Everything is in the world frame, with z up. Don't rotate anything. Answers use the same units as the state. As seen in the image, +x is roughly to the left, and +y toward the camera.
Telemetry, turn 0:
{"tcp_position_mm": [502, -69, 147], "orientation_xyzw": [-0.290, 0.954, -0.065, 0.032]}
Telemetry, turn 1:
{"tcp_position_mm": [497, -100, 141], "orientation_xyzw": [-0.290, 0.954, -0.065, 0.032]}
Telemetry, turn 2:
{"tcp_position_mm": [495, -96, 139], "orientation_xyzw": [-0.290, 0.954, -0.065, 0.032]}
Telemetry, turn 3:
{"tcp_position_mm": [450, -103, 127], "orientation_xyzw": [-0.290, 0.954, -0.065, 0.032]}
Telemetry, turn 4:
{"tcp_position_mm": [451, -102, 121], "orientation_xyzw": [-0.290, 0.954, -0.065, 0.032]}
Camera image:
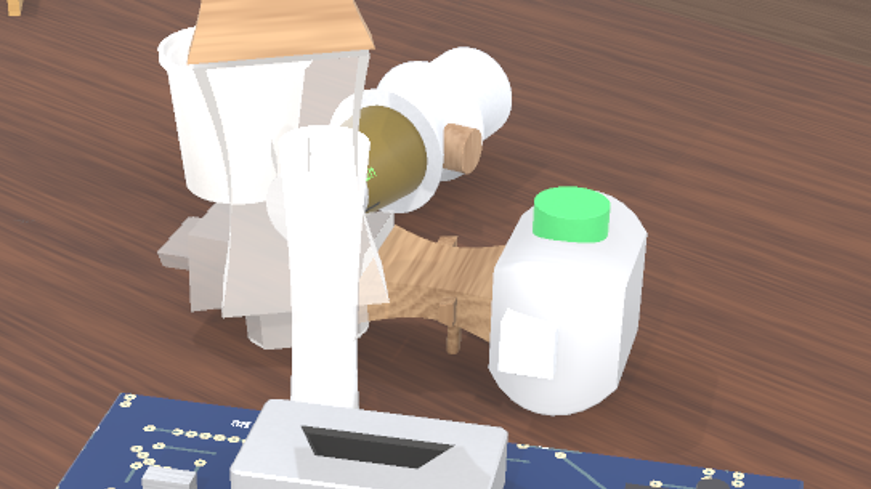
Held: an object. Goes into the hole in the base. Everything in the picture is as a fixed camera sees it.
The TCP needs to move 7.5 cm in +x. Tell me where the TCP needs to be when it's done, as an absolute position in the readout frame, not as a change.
[526, -102, 121]

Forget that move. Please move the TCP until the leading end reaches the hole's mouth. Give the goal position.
[442, -101, 105]

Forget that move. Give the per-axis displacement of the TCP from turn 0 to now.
[-51, -33, -26]
